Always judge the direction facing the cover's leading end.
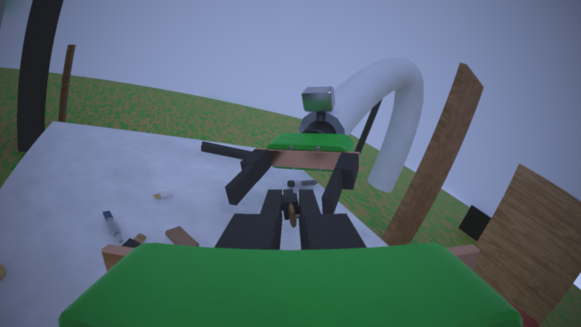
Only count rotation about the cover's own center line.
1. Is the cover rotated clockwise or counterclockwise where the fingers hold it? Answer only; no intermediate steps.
Clockwise

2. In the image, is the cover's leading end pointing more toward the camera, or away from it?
Away
